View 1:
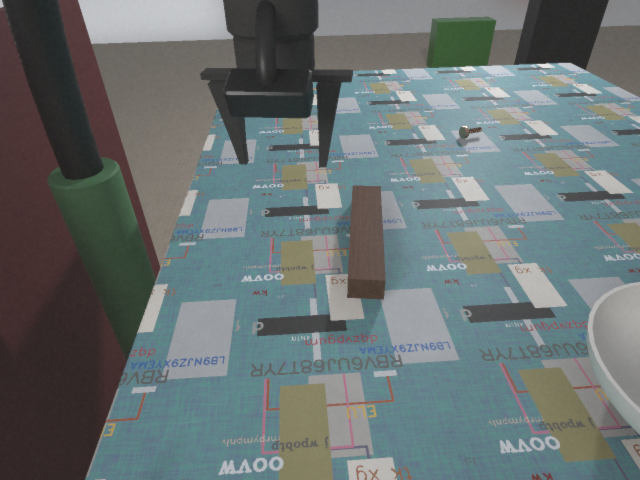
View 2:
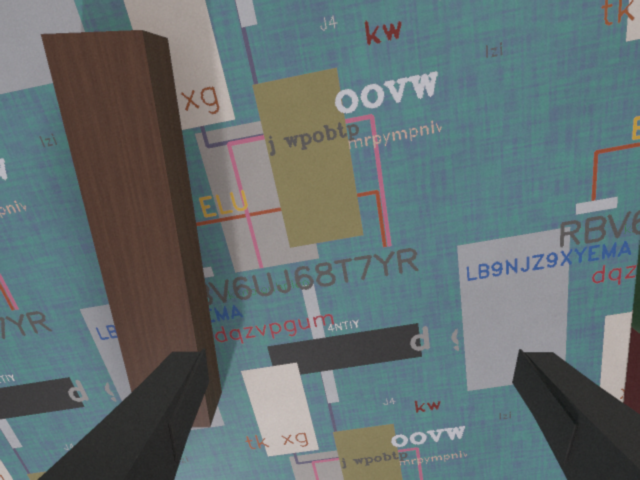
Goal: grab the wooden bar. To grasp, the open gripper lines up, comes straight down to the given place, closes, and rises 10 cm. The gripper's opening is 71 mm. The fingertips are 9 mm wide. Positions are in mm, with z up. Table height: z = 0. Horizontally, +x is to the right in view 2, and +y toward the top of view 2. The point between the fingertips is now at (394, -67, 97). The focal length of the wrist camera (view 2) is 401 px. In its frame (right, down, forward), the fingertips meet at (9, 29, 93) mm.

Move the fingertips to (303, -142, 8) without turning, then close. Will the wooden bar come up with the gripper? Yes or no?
Yes
